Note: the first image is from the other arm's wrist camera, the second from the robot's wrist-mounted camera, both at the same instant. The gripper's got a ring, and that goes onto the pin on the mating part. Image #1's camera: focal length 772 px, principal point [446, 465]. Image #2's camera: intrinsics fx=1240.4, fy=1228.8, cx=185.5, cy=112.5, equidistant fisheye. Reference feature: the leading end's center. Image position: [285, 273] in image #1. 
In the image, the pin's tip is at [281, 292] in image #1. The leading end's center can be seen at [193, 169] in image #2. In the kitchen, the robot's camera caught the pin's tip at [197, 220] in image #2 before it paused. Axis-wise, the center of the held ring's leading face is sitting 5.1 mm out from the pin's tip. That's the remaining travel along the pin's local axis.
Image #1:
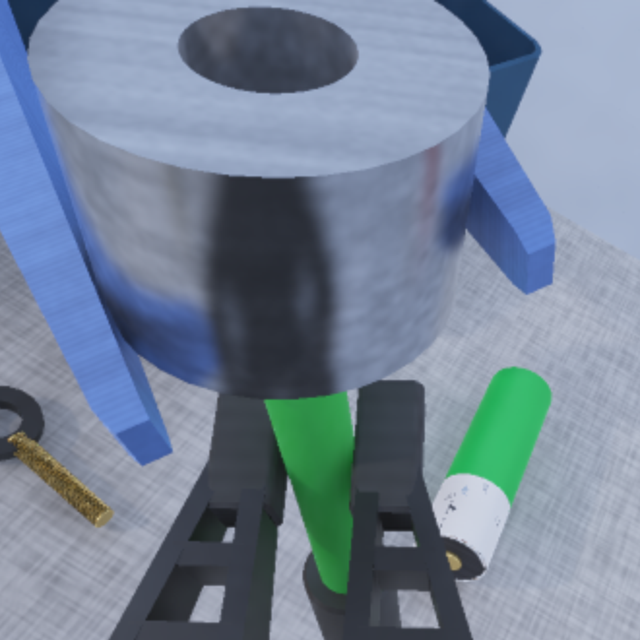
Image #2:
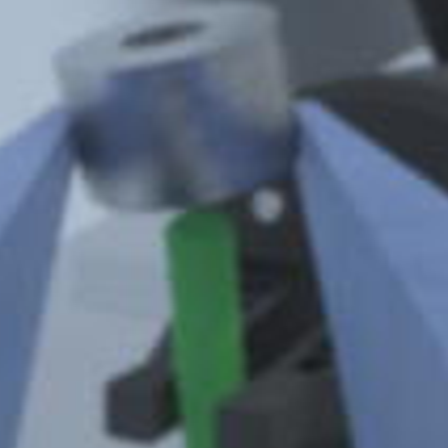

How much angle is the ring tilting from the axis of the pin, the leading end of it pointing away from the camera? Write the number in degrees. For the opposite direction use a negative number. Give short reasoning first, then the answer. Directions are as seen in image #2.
If it were straight, the ring would be seen about 72° from end-on
It's seen about 71° from end-on
Its back end leans 72 - 71 = 1° closer to the camera, so its leading end points farther from the camera
=> 1

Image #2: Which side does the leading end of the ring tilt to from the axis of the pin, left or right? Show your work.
Leading end at [193, 169]
10 mm back along its center line: [175, 88]
If it were straight, that would be at [186, 86]
The difference has a component of 11.4 px left
At about 8.84 px/mm, that's 11.4 / 8.84 = 1.3 mm
Its back end leans asin(1.3 / 10) = 7° that way, so its leading end points right
=> Right

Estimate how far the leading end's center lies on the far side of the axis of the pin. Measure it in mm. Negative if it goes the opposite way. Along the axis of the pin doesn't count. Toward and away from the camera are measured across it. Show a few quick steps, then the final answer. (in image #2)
Image #2: leading end at [193, 169], pin at [197, 220]
Image #1: leading end at [285, 273], pin at [281, 292]
Let g be the gap along the axis, d the offset away from image #2's camera, and s the offset to the right in image #2
s ≈ 0.1 mm
In image #2 it looks 5.9 mm out along the axis: 0.94 g + 0.34 d = 5.9
In image #1 it looks 1.3 mm out along the axis: 0.72 g - 0.68 d - 0.15 s = 1.3
Solving: g = 5.0 mm, d = 3.4 mm
=> 3.4

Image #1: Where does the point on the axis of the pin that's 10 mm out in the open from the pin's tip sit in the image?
[257, 191]

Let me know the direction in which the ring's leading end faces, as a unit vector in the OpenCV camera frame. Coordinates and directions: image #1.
[-0.11, 0.60, 0.80]

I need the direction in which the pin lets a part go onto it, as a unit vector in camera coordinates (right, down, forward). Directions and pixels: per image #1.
[-0.01, 0.53, 0.85]

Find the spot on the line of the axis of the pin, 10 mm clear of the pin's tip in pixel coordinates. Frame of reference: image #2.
[190, 137]

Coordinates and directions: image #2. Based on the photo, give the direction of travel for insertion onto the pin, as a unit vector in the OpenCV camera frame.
[0.08, 0.96, 0.26]

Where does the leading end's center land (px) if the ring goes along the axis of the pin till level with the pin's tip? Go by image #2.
[197, 210]

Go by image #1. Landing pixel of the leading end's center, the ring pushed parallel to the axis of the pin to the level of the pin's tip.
[296, 320]
